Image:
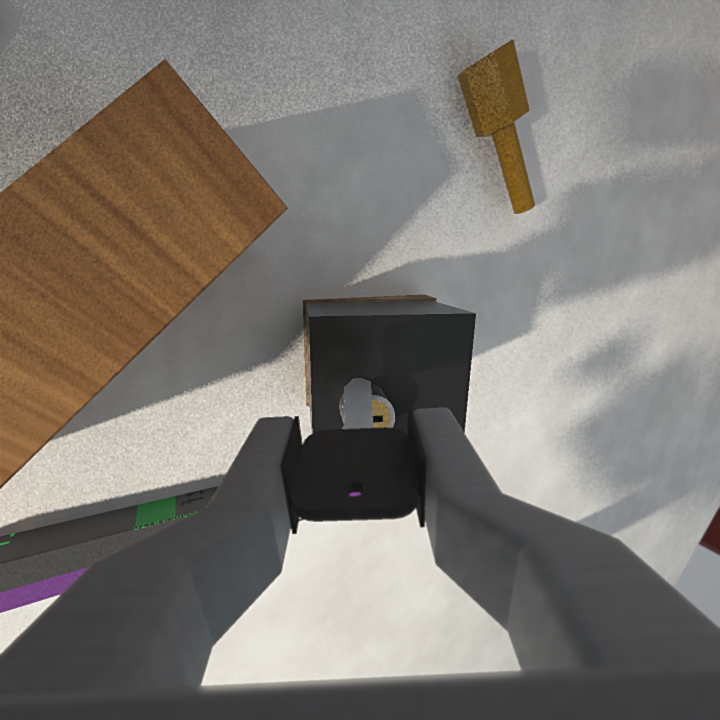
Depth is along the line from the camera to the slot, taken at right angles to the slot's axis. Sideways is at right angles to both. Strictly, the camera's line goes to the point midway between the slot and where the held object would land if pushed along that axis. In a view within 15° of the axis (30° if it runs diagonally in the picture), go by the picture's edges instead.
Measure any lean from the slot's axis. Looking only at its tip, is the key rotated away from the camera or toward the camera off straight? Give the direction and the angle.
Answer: Toward the camera, 3.2°
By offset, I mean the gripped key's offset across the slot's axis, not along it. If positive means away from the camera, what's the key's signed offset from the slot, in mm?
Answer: -15.3 mm
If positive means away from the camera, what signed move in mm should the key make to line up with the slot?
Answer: +15.3 mm
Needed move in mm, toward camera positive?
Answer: -15.3 mm
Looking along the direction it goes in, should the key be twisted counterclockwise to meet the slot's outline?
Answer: No.
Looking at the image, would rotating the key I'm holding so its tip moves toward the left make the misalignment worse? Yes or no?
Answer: No
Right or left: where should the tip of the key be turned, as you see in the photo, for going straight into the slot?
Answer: left
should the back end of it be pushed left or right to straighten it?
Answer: right
